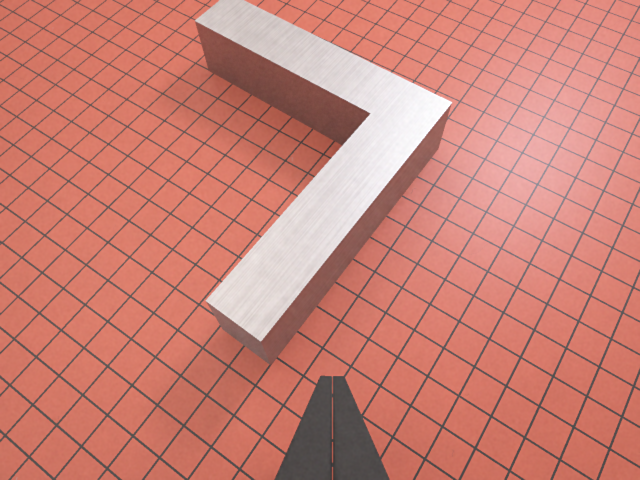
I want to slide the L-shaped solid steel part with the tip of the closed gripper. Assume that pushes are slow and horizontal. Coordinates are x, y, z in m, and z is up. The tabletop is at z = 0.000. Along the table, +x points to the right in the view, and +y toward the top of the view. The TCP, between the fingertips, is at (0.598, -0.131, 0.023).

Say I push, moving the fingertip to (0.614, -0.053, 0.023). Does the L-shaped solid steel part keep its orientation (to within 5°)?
Yes.
